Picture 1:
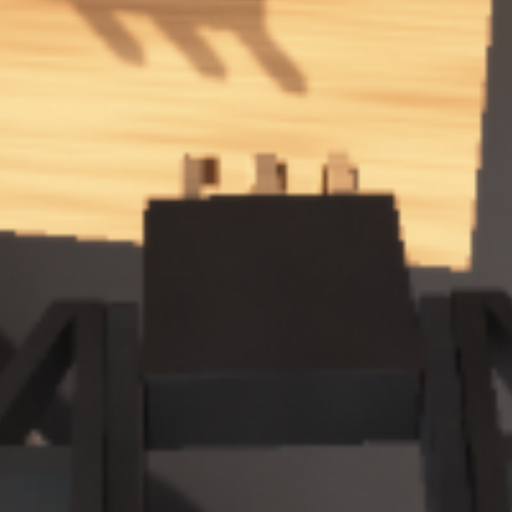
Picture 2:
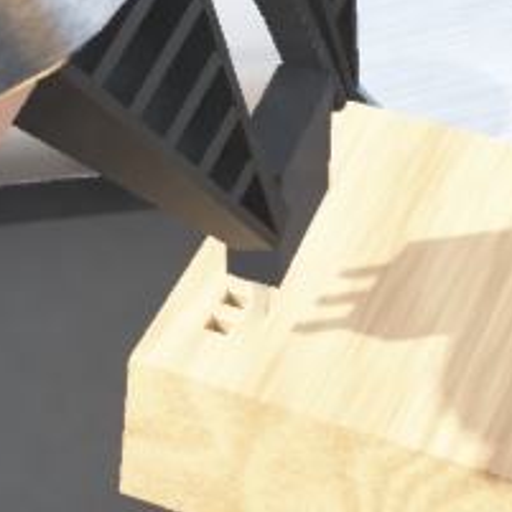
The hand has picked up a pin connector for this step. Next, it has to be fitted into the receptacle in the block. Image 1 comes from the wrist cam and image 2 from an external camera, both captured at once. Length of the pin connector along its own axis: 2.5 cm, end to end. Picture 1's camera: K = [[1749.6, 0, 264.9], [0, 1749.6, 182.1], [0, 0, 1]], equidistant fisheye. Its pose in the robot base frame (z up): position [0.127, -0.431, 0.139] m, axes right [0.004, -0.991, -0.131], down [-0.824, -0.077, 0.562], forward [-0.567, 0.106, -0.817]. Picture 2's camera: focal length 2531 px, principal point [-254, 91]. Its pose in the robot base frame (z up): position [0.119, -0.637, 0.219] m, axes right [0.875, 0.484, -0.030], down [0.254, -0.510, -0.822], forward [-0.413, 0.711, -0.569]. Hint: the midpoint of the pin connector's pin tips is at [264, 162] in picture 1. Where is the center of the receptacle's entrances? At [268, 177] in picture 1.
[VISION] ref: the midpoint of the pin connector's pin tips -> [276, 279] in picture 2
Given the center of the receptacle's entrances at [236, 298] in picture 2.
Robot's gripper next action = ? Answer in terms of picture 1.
Tilt the pin connector's rear end 10° left, pivoting on its tip. Move the pin connector 4 mm away from the camera. Then guide it straight in.
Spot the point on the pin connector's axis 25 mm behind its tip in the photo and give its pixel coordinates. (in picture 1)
[283, 407]
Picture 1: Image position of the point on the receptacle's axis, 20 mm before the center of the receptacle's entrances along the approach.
[228, 351]
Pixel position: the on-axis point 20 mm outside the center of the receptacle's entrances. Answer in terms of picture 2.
[251, 157]
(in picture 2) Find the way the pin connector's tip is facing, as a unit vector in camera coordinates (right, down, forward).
[0.13, 0.72, 0.68]
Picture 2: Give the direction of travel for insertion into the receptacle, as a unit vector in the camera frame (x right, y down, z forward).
[0.03, 0.82, 0.57]
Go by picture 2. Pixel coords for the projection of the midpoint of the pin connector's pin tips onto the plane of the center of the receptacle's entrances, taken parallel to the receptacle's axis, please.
[273, 311]
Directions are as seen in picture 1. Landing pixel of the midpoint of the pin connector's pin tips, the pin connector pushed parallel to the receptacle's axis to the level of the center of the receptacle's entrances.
[273, 126]
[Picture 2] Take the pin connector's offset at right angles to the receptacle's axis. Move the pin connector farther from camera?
Yes
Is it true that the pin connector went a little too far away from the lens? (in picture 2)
No
